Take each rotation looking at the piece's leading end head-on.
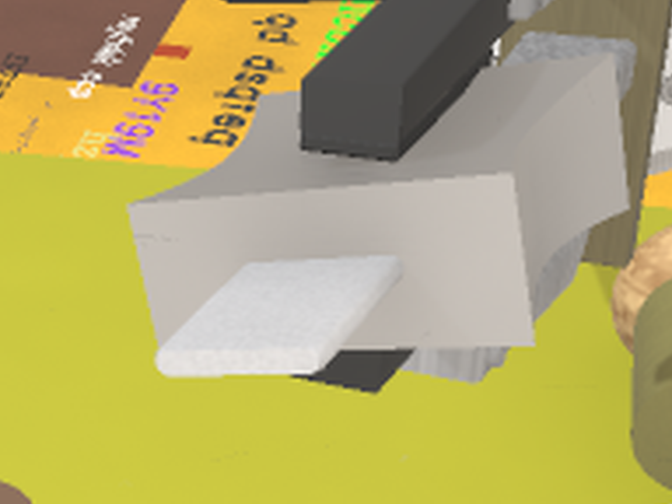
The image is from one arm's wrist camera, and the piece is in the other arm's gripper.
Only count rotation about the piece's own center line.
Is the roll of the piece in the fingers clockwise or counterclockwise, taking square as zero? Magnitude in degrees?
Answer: 13.0 degrees counterclockwise
